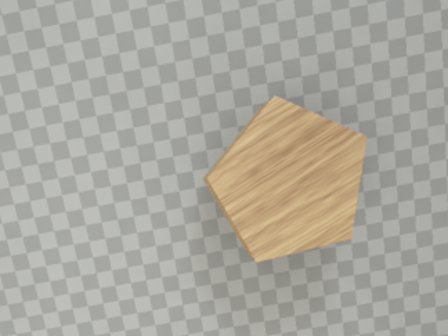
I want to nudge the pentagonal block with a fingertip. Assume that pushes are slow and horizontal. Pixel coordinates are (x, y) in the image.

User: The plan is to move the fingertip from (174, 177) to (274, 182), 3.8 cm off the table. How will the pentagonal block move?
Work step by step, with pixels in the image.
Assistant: In the image, it goes mostly right.
The center of mass is at (282, 183). Projected to the push's height, it's at (289, 183).
The push's line passes through the center of mass.
Pushing right, through the center of mass, slides it with almost no turn.
Answer: It slides along with almost no turn.
